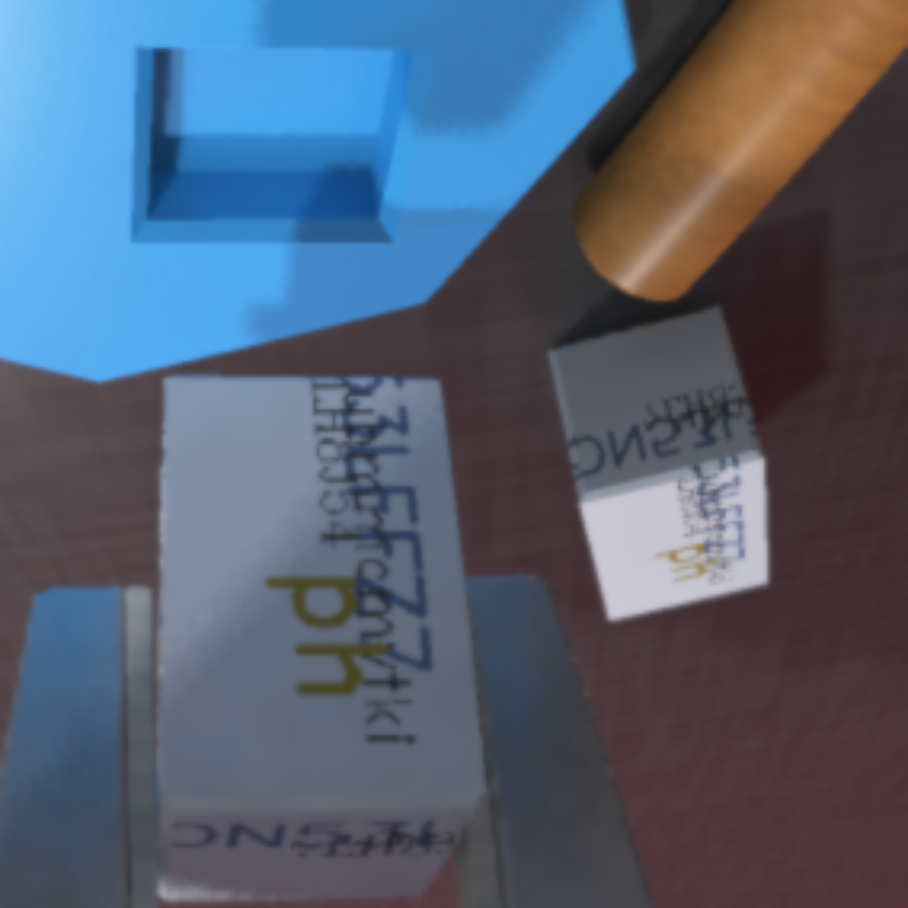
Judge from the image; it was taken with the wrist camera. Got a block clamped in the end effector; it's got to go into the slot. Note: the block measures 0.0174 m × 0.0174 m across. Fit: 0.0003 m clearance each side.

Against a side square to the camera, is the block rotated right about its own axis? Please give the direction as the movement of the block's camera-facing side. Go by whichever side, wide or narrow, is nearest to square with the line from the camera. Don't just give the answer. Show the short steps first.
Across its tip, its midline runs from (173, 446) to (407, 448)
Square to the camera, that would run from (173, 454) to (408, 440)
So it's rolled about 7° right
Answer: yes
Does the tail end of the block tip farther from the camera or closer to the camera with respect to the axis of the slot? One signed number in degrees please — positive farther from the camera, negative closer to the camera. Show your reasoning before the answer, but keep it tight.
If it were straight, the block would be seen about 58° from end-on
It's seen about 56° from end-on
Its tail end leans 58 - 56 = 2° closer to the camera, so its tip points farther from the camera
Answer: -2
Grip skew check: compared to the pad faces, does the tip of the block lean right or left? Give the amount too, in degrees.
2° right
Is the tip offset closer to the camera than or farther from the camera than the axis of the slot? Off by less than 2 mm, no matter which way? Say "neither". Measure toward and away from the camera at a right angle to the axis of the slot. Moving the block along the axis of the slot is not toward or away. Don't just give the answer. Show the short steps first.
Tip at (291, 448), slot at (275, 151)
Gap along the axis ≈ 20.3 mm
Pushed straight in, it lands at (269, 219)
Its miss has a component of 66.6 px farther from the camera
Scale that way ≈ 8.97 px/mm
Offset = 66.6 / 8.97 = 7.4 mm
Answer: farther
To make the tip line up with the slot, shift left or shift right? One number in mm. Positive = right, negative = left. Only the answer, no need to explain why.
0.9
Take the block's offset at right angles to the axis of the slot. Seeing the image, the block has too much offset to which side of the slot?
The left
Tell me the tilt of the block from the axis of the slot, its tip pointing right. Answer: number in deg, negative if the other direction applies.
2
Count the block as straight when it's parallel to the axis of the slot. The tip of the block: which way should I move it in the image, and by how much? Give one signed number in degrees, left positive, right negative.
2°
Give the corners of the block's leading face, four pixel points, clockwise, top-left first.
(176, 375), (425, 378), (391, 510), (170, 509)
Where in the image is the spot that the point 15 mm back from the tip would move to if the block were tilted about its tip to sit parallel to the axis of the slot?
(308, 650)
